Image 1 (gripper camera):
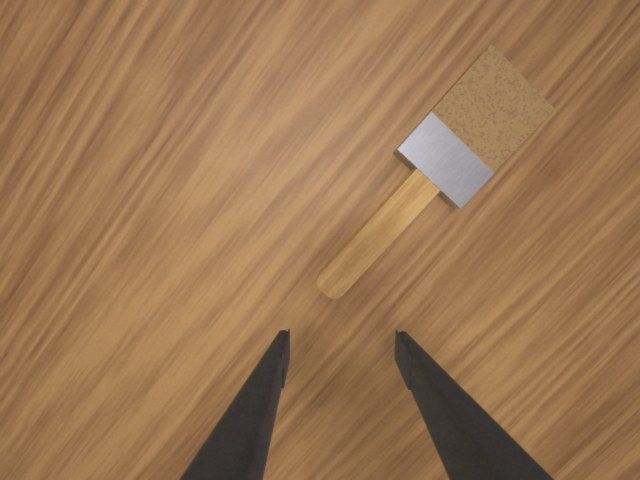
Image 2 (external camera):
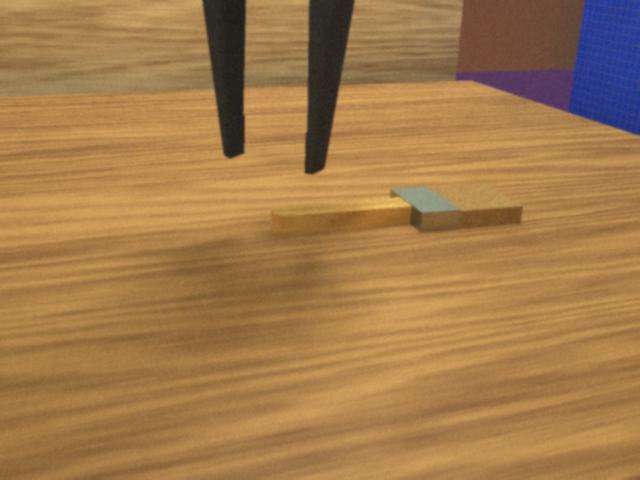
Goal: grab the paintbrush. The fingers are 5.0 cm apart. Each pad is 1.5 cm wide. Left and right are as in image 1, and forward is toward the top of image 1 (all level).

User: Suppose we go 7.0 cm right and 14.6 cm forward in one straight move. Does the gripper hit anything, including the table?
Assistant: No.
